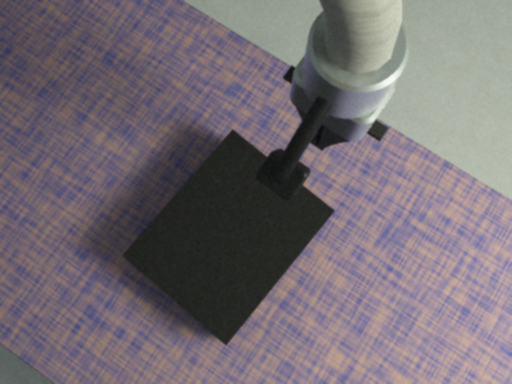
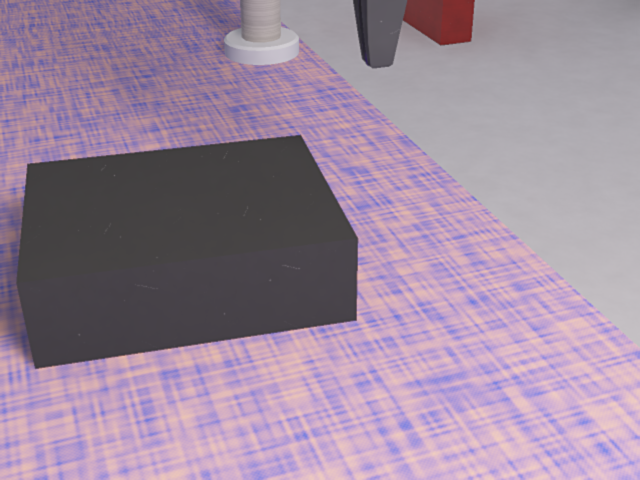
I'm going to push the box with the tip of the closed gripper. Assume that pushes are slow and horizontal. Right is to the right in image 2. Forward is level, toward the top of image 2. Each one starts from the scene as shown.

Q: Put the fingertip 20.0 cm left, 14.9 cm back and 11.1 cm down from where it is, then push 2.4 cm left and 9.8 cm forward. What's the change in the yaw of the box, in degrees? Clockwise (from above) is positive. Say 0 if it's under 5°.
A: 24

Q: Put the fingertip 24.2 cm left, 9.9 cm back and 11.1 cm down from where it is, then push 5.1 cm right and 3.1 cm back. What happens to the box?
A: It slides, and turns counterclockwise by about 15° (seen from above).

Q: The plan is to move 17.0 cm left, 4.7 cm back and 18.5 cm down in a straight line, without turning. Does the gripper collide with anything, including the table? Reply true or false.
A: true

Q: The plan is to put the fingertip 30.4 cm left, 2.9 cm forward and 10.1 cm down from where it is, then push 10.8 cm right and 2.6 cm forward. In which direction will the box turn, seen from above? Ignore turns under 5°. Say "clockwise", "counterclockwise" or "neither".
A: clockwise

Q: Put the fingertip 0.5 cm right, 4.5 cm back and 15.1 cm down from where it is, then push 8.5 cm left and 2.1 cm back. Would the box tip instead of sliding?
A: No.

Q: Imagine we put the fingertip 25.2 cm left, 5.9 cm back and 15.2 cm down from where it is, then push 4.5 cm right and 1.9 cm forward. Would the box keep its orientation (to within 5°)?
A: Yes.

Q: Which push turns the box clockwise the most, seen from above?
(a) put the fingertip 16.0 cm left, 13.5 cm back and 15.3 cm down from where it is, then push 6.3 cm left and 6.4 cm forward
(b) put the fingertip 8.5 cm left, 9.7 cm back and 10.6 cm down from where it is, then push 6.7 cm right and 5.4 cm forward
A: (a)

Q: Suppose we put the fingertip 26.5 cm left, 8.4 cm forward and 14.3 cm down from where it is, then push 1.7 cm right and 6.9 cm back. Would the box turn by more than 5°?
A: Yes.

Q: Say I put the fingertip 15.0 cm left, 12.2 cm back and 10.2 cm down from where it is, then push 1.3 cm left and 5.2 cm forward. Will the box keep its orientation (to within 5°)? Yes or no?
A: No

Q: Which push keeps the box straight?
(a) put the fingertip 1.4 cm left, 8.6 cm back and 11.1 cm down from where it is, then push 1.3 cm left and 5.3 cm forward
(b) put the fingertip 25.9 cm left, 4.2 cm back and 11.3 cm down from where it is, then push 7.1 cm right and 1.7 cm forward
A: (b)

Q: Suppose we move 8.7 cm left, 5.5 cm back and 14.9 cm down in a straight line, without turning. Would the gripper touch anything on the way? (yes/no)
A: yes
